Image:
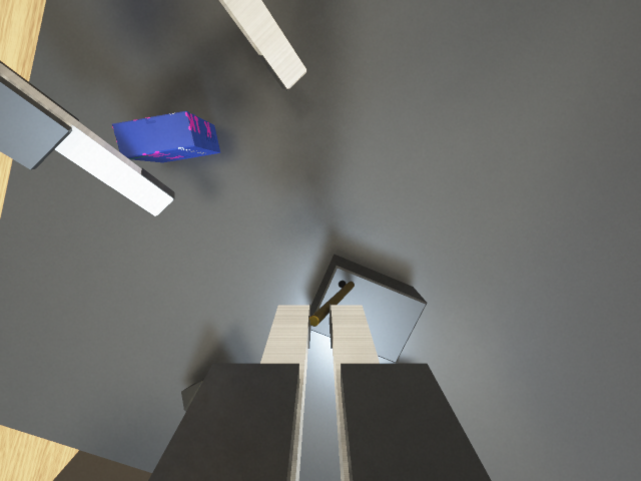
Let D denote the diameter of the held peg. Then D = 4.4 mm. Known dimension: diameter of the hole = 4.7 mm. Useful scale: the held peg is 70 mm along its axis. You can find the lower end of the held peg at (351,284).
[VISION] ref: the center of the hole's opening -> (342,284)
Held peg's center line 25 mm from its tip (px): (341,294)
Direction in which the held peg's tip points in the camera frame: [0.30, -0.07, 0.95]
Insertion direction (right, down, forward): [-0.01, -0.20, 0.98]
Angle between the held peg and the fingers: 20°
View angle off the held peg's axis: 17°
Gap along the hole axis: 3.1 mm
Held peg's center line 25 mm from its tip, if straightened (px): (356,300)
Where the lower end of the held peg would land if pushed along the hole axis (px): (350,283)

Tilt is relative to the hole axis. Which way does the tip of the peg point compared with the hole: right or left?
Right

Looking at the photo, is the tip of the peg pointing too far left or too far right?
It's pointing too far right.

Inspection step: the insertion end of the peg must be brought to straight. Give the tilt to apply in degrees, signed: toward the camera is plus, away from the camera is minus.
12°
